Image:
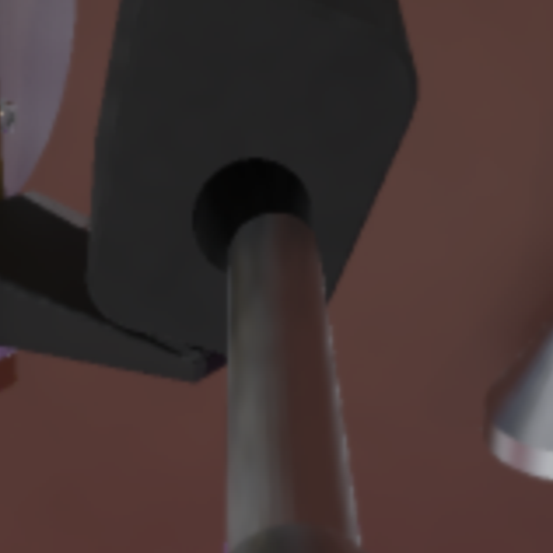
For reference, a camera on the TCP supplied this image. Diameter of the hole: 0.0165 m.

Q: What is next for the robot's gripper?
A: Swing the held object's rear end 3 deg toward the viewer, pivoting on its tip. Shift the held object 2.3 mm to the left and 5.1 mm away from the viewer. Then guide it straight in.
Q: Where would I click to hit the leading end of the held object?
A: (273, 257)
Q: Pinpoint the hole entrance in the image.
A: (252, 221)
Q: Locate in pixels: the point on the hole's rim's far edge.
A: (257, 278)
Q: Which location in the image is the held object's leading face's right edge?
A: (319, 252)
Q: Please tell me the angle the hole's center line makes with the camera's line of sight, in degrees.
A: 31 deg
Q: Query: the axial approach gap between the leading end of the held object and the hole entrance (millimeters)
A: 16.2 mm
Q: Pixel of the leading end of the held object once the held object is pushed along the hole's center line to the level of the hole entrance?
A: (266, 181)
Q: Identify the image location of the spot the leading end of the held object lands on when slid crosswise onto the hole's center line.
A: (258, 297)
